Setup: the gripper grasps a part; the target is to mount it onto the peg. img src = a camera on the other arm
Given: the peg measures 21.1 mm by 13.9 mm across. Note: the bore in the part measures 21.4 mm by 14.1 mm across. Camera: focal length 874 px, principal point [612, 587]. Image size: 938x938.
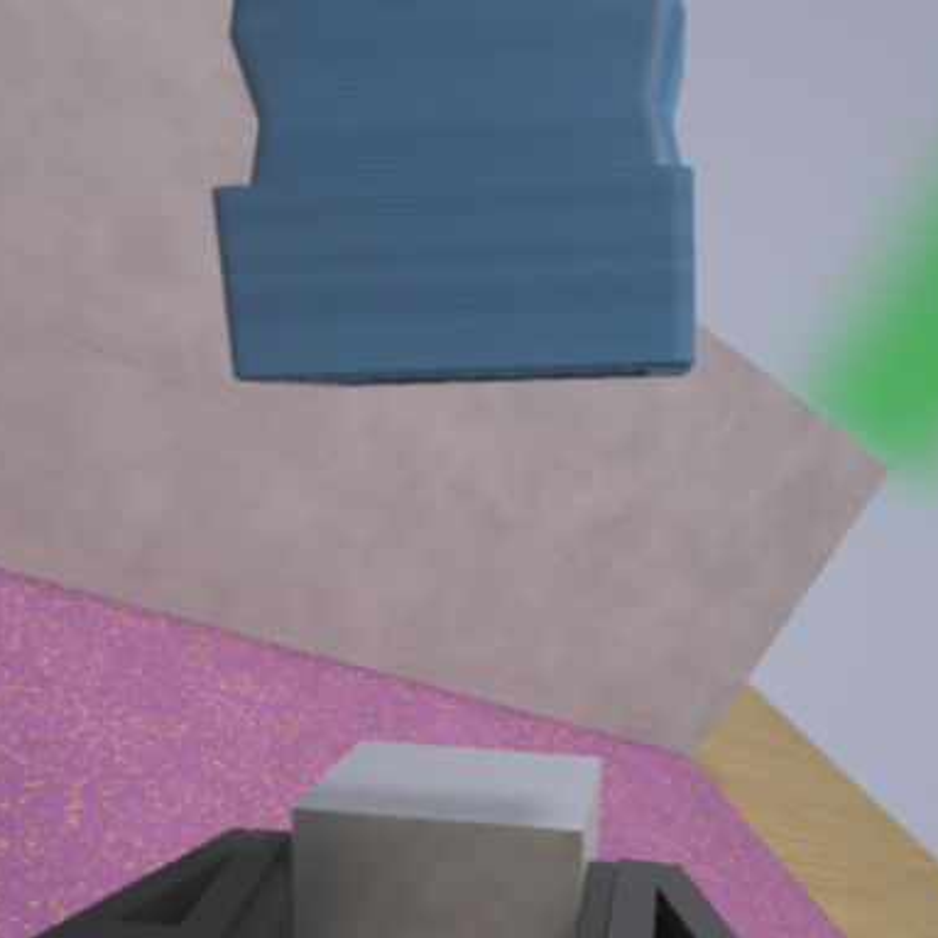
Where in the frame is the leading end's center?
[490, 378]
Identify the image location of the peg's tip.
[460, 780]
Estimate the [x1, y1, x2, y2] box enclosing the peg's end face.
[291, 739, 602, 831]
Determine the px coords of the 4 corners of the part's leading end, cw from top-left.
[223, 381], [696, 366], [688, 376], [347, 386]
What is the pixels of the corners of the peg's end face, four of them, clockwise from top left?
[291, 807], [361, 739], [602, 757], [583, 831]
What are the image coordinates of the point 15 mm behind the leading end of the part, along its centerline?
[477, 138]
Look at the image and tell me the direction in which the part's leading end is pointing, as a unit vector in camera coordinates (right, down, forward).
[0.03, 0.98, 0.21]
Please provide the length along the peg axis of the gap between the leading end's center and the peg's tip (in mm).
31
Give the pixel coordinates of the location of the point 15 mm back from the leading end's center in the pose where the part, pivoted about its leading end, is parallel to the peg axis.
[495, 140]
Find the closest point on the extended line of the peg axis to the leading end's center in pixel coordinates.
[465, 380]
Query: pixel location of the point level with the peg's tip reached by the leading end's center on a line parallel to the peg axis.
[482, 804]
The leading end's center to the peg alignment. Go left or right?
Left
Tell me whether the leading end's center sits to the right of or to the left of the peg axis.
Right
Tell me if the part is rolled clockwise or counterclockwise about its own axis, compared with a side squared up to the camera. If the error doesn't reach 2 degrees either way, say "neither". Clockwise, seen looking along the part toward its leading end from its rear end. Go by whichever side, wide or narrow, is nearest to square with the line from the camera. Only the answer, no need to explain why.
Clockwise
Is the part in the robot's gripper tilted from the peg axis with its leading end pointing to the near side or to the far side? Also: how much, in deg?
1 degree to the far side
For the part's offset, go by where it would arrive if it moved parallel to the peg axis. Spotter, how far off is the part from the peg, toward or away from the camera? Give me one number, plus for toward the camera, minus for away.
+4 mm
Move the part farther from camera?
Yes
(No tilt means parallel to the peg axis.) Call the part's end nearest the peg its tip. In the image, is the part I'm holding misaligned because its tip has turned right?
Yes
